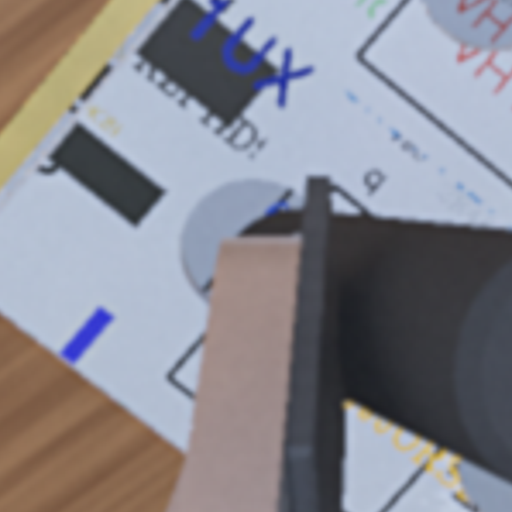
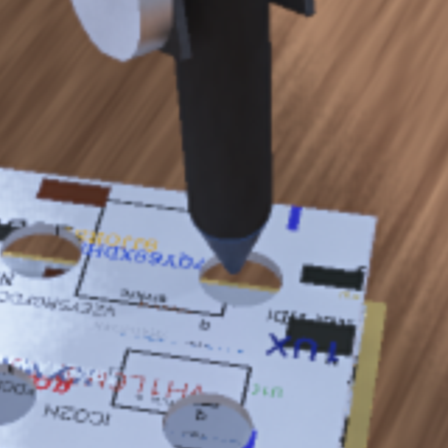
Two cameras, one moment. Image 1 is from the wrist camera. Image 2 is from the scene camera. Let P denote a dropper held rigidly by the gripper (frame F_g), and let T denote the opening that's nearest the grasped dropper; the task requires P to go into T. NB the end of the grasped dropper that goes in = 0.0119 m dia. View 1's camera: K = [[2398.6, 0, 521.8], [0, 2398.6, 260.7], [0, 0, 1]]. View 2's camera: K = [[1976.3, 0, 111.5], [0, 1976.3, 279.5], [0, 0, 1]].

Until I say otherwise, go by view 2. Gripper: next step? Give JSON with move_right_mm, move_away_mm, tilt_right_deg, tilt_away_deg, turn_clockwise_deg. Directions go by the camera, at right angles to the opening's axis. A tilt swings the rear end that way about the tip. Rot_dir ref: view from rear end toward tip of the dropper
{"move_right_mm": 1.2, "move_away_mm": -1.6, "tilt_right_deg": 3, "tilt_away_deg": 21, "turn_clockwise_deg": 0}
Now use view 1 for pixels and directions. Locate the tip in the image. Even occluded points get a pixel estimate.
(256, 275)
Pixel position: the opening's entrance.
(254, 250)
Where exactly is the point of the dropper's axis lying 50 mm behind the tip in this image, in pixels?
(373, 309)
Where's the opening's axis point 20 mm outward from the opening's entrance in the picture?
(232, 331)
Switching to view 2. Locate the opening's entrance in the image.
(240, 277)
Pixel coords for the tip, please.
(233, 267)
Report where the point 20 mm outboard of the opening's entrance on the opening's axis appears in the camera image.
(247, 175)
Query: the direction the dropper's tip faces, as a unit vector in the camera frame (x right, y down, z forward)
[0.08, 0.45, 0.89]
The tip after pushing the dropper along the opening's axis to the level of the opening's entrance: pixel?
(233, 270)
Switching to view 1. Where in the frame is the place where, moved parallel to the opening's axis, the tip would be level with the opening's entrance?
(256, 273)
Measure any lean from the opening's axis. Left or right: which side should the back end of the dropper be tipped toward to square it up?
Left
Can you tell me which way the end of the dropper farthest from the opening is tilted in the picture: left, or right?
Right
